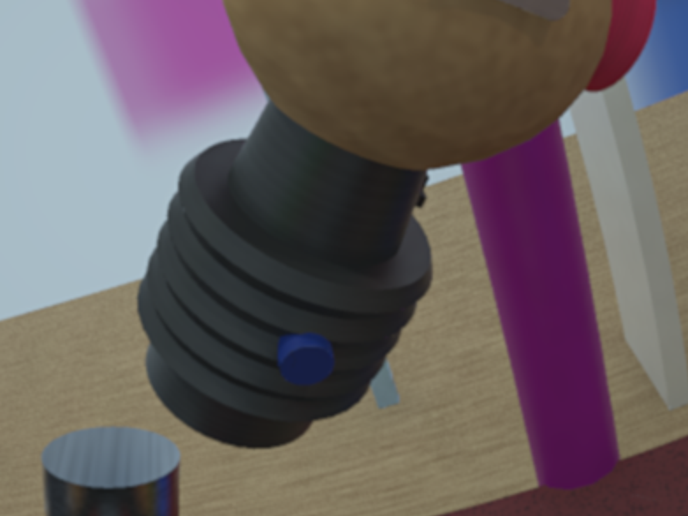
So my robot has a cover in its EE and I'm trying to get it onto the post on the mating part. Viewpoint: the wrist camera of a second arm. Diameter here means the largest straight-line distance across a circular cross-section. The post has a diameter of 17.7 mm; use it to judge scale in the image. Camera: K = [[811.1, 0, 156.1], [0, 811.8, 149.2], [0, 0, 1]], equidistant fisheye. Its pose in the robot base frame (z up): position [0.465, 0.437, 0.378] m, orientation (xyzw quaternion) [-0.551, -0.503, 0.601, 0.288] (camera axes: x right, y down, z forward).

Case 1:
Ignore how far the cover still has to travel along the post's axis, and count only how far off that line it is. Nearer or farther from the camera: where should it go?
nearer

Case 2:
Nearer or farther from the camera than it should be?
farther

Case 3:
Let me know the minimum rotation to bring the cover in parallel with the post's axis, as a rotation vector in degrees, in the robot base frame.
[22, -16, 9]

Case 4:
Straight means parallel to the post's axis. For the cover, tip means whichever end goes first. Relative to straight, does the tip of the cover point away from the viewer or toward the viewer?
away

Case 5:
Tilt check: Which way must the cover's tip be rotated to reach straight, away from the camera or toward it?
The tip must be rotated 23° toward the camera.

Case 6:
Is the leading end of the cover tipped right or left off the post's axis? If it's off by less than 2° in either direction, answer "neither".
left

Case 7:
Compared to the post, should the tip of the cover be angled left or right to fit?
Right.

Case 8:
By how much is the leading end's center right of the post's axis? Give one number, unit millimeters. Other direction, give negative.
16

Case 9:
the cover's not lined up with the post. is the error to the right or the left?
to the right

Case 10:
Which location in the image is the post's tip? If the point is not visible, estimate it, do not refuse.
(110, 454)

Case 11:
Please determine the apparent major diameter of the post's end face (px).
138 px

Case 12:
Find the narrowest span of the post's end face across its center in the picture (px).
61 px

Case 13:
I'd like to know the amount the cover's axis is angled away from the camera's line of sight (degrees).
50°

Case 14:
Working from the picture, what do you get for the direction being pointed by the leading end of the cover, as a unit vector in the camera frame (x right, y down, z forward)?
[-0.29, 0.84, 0.45]

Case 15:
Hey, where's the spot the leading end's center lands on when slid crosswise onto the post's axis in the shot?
(109, 402)

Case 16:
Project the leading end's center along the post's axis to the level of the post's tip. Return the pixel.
(230, 431)
